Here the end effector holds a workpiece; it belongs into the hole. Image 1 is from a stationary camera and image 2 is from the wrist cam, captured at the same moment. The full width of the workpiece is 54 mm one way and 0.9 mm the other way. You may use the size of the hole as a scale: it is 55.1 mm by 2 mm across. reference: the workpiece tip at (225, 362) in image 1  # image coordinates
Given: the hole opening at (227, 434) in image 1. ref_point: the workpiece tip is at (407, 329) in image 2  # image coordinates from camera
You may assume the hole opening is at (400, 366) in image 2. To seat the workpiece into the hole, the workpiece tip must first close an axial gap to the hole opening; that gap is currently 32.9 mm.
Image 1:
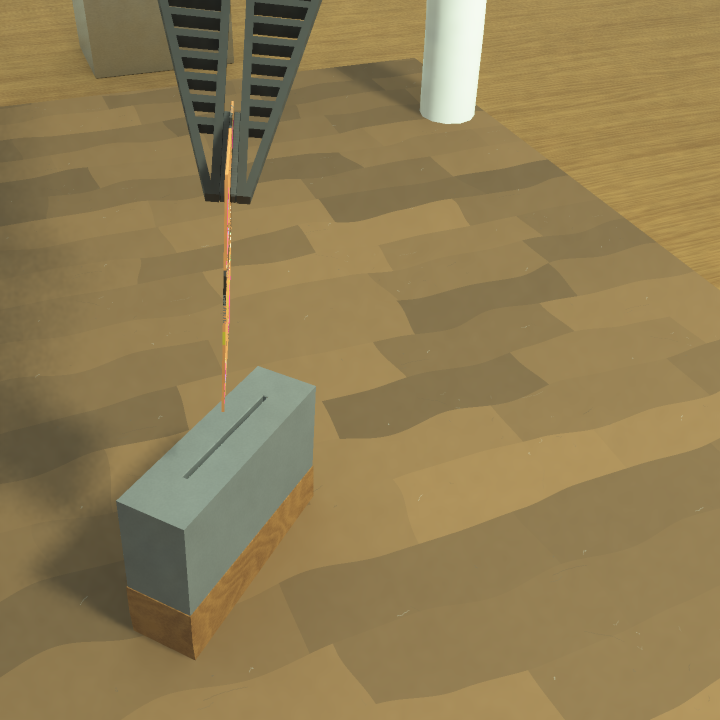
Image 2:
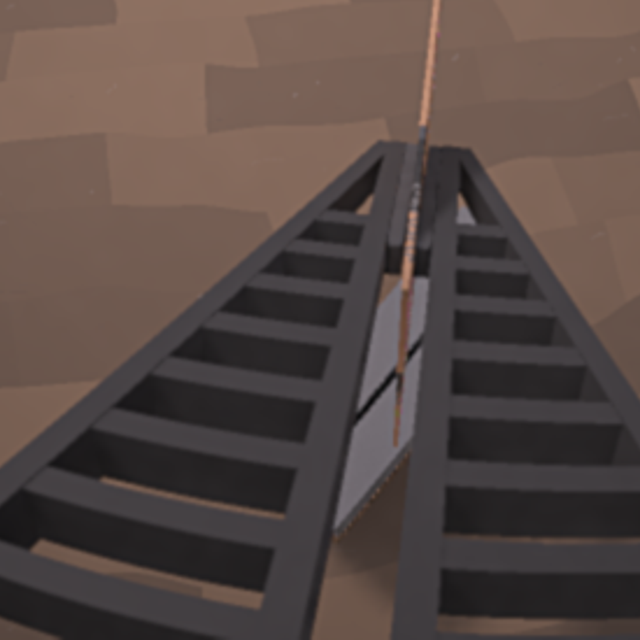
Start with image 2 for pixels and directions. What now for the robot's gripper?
Tilt the workpiece's tail end 2° right and 2° to the near side, pivoting on its tip. Twist it 31° clockwise, as seen from its tail end. Then guide it straight in.
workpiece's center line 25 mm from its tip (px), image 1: (226, 304)
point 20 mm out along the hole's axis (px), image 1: (226, 392)
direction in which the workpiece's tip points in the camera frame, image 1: [-0.11, 0.79, 0.60]
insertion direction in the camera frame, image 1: [-0.06, 0.82, 0.57]
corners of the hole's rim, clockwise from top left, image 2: (458, 288), (464, 292), (337, 448), (331, 443)
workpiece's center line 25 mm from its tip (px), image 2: (411, 285)
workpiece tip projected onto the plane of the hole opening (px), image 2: (399, 367)
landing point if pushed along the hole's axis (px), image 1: (227, 433)

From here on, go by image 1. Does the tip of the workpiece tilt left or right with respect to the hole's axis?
left

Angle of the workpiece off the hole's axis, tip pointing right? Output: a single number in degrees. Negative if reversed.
-2

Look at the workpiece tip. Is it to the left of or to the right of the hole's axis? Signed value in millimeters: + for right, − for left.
+0.1

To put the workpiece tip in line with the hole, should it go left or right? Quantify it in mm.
0.1 mm left
